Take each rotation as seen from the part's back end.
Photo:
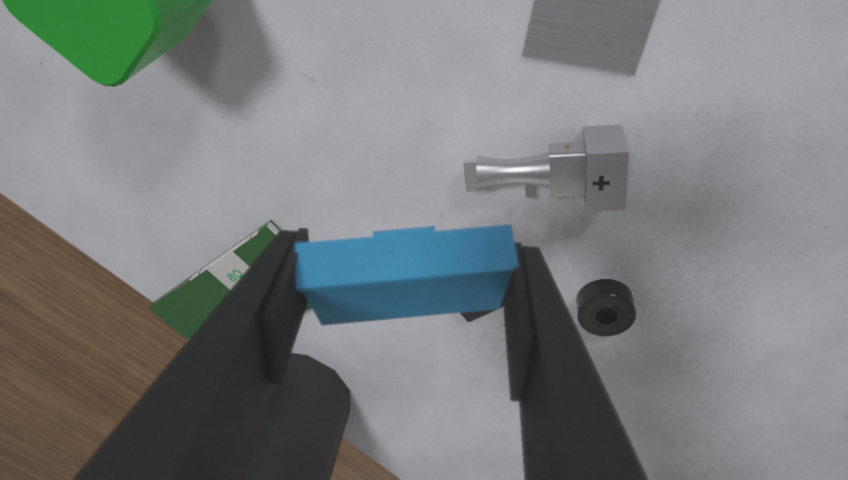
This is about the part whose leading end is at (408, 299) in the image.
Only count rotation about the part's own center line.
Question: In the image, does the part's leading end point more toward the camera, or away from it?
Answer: away
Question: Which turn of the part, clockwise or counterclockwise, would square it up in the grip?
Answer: clockwise
